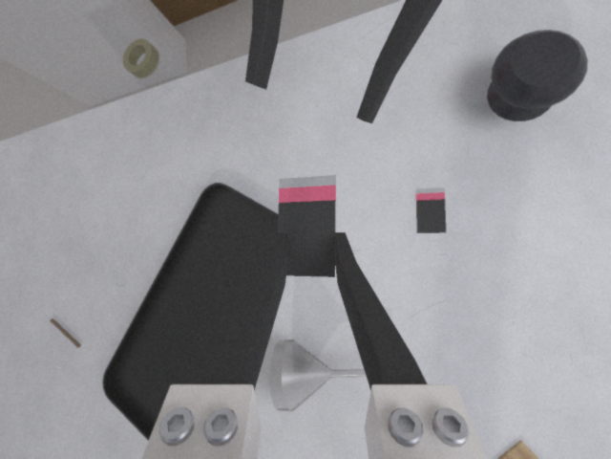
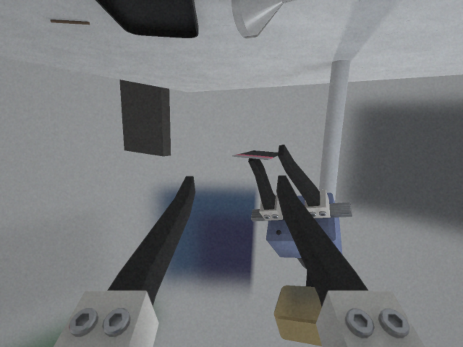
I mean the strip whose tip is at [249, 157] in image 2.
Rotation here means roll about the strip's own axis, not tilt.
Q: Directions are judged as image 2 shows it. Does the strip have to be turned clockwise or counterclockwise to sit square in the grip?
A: counterclockwise

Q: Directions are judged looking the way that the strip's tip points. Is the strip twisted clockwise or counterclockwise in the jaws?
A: counterclockwise

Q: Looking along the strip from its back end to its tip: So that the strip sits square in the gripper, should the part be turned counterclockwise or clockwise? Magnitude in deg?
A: 15.5 deg clockwise
